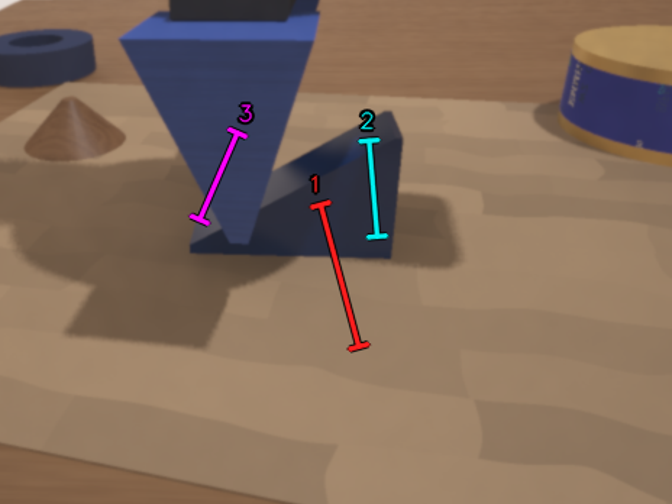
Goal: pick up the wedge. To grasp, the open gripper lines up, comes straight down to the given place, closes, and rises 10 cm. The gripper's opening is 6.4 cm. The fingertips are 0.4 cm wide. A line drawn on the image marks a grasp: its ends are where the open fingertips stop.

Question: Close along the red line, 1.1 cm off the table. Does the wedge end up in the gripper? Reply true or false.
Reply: false
